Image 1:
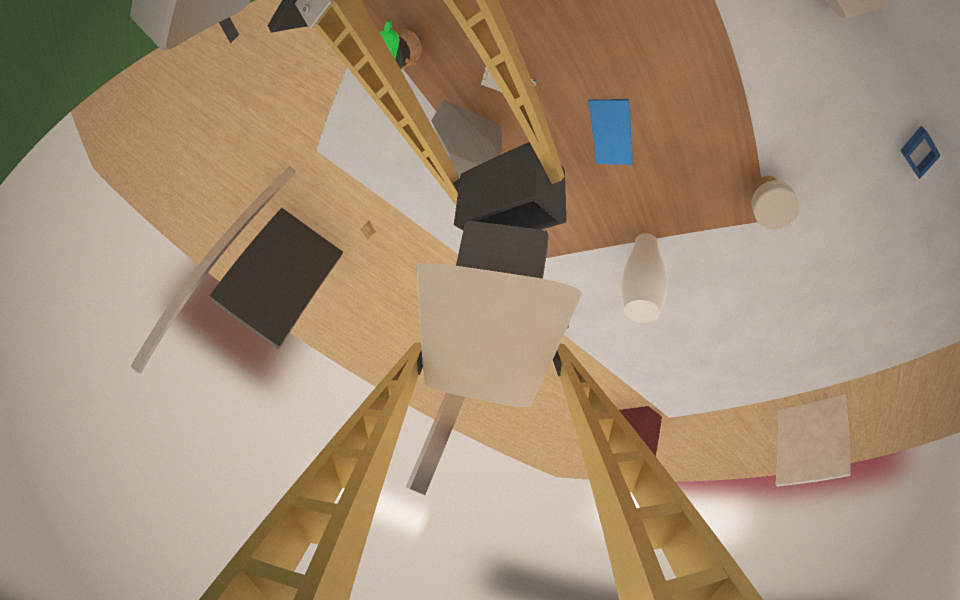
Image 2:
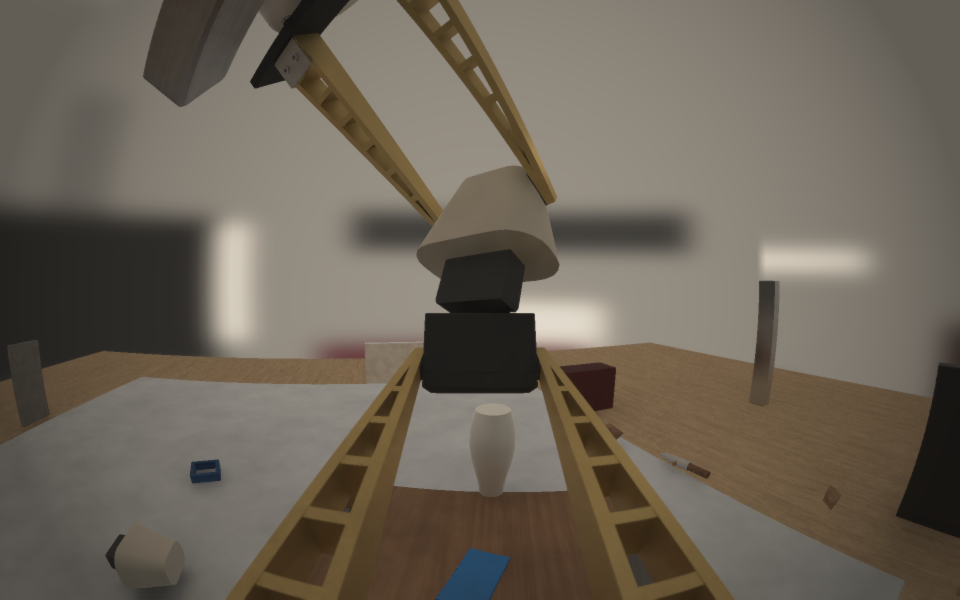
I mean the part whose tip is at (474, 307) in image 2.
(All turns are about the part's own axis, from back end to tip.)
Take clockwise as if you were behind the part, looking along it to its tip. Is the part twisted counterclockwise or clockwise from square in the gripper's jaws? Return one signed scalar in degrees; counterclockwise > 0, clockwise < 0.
+8.8
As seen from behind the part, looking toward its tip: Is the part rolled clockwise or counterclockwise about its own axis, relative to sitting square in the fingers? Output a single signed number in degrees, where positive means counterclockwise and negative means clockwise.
+8.8
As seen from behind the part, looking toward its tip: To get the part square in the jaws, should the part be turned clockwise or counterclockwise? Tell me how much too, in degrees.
Clockwise, 8.8°
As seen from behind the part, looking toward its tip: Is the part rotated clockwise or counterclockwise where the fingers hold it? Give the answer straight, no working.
Counterclockwise
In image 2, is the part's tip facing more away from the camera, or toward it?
Toward
